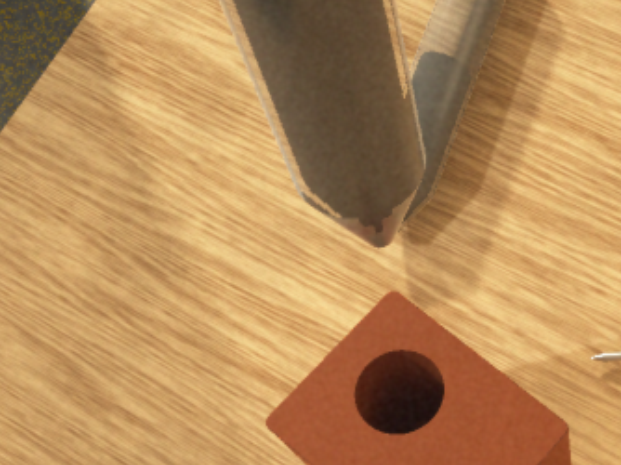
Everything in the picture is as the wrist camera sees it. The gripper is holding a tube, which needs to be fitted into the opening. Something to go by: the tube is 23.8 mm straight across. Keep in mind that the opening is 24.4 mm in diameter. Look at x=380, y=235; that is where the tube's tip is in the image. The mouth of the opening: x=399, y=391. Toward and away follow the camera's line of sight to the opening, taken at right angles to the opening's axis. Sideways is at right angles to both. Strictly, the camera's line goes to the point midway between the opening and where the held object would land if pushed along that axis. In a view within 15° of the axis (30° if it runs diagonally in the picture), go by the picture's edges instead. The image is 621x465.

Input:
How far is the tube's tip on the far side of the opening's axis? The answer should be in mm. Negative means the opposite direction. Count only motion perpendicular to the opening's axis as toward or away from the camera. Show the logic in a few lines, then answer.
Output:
Tip at x=380, y=235, opening at x=399, y=391
Gap along the axis ≈ 71.1 mm
Pushed straight in, it lands at x=437, y=371
Its miss has a component of 1.8 px away from the camera
Scale that way ≈ 3.4 px/mm
Offset = 1.8 / 3.4 = 0.5 mm
Final answer: 0.5

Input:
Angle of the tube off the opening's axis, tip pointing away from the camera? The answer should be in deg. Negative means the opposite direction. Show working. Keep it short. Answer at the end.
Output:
If it were straight, the tube would be seen about 33° from end-on
It's seen about 37° from end-on
Its back end leans 37 - 33 = 4° away from the camera, so its tip points towards the camera
Final answer: -4

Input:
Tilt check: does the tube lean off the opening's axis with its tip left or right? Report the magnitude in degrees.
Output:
Left, 4 deg

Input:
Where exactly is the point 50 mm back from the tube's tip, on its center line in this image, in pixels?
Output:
x=320, y=35

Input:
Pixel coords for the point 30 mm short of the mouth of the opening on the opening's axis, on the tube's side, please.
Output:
x=374, y=346

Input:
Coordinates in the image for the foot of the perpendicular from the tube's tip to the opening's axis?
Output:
x=327, y=261
